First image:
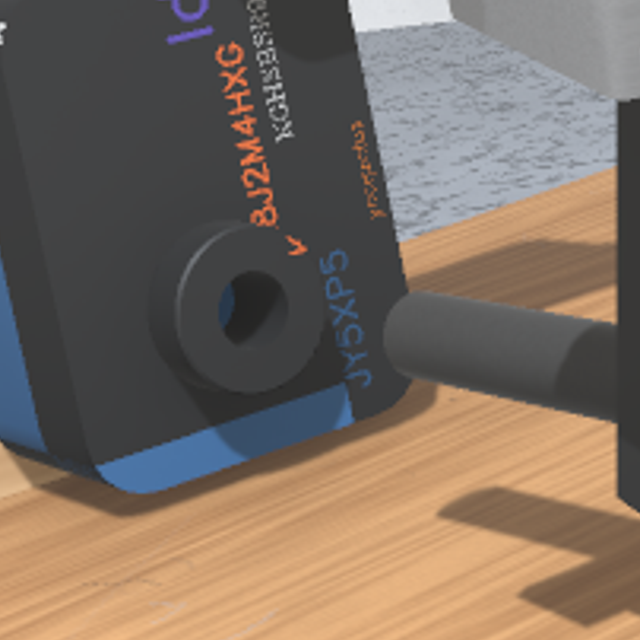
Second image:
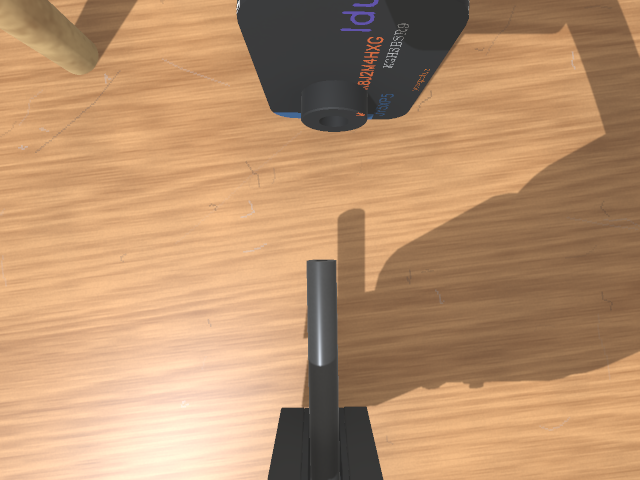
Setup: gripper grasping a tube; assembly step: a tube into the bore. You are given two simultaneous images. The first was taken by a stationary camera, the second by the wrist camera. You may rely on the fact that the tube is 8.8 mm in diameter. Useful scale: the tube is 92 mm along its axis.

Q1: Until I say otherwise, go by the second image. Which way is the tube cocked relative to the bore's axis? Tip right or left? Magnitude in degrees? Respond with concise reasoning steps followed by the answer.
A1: Tip at (321, 260)
50 mm back along its center line: (324, 428)
If it were straight, that would be at (318, 431)
The difference has a component of 5.9 px right
At about 3.39 px/mm, that's 5.9 / 3.39 = 1.7 mm
Its tail end leans asin(1.7 / 50) = 2° that way, so its tip points left
Answer: 2 deg left
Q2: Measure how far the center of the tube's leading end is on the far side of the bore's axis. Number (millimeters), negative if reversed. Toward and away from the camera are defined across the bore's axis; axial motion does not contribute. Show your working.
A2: The second image: tip at (321, 260), bore at (333, 121)
The first image: tip at (419, 334), bore at (253, 310)
Let g be the gap along the axis, d the offset away from the second image's camera, and s the offset to the right in the second image
s ≈ -3.0 mm
In the second image it looks 38.6 mm out along the axis: 0.94 g + 0.34 d = 38.6
In the first image it looks -0.3 mm across the axis (down is positive): 0.91 d - 0.42 s = -0.3
Solving: g = 41.7 mm, d = -1.7 mm
Answer: -1.7
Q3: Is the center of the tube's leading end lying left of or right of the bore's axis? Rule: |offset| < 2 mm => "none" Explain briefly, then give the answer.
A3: Tip at (321, 260), bore at (333, 121)
Gap along the axis ≈ 41.7 mm
Pushed straight in, it lands at (323, 119)
Its miss has a component of 10.0 px left
Scale that way ≈ 3.36 px/mm
Offset = 10.0 / 3.36 = 3.0 mm
Answer: left
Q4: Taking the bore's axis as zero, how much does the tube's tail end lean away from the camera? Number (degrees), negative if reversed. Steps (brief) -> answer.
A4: If it were straight, the tube would be seen about 93° from end-on
It's seen about 95° from end-on
Its tail end leans 95 - 93 = 2° away from the camera, so its tip points toward the camera
Answer: 2
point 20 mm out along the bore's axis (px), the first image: (340, 324)
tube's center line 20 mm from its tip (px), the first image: (540, 358)
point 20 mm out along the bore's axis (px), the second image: (332, 188)
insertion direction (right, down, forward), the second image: [0.02, -1.00, 0.01]
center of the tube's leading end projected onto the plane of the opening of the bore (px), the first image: (228, 303)
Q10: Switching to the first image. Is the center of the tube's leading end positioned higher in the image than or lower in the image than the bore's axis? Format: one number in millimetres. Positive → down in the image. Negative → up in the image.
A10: -0.3
